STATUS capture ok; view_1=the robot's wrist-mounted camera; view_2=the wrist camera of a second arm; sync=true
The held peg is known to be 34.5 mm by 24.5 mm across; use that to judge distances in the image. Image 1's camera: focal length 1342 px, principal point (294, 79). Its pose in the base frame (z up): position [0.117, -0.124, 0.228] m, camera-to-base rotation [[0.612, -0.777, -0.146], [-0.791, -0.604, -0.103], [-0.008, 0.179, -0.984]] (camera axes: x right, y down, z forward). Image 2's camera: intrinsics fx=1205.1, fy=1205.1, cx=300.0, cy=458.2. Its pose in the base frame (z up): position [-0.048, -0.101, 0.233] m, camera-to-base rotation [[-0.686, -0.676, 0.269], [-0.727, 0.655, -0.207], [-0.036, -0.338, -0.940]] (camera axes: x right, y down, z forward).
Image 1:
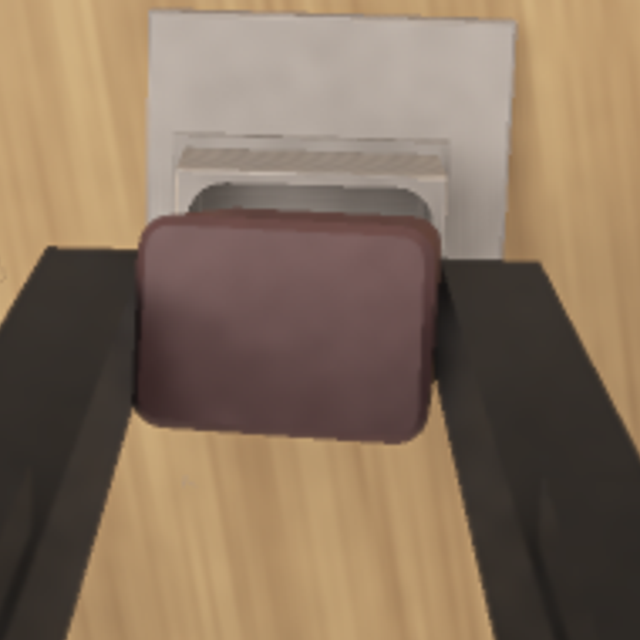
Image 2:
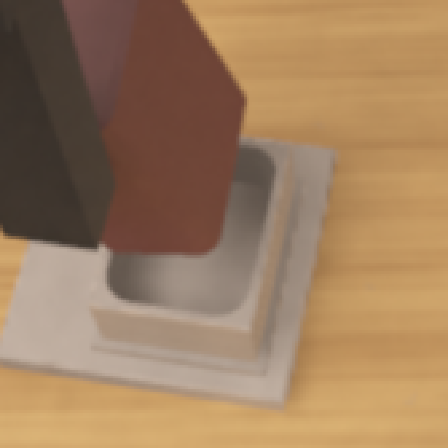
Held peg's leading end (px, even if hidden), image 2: (176, 172)
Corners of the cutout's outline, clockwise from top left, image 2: (143, 130), (281, 149), (243, 319), (98, 297)
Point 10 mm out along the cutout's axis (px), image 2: (185, 195)
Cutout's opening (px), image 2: (191, 222)
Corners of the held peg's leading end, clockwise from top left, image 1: (219, 214), (433, 225), (428, 377), (211, 363)
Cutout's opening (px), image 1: (308, 273)
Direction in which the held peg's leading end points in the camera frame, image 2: [0.30, 0.25, 0.92]
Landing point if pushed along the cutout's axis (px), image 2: (186, 212)
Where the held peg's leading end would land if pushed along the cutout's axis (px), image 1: (321, 264)
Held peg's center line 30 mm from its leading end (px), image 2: (105, 87)
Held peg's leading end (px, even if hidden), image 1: (322, 294)
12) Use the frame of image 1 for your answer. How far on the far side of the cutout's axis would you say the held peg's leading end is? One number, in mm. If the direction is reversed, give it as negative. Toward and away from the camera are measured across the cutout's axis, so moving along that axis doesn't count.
-1.5
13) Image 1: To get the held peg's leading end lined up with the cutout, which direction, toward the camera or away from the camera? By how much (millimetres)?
Away, 1.5 mm
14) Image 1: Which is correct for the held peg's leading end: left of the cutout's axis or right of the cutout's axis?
Right
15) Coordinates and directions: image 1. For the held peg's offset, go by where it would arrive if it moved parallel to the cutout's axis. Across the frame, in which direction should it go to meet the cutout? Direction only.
left
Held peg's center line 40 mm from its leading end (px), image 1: (287, 322)
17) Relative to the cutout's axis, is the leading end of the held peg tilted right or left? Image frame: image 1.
Right
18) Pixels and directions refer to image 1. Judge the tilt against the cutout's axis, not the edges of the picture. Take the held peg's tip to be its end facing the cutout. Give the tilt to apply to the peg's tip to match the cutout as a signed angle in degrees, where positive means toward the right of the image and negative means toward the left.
-6°
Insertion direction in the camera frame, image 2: [0.04, 0.34, 0.94]
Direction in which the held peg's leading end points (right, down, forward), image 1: [0.12, 0.08, 0.99]
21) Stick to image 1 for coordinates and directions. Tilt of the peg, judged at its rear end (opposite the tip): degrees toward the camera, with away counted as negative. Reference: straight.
15°
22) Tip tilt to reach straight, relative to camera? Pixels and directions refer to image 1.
15° toward the camera.
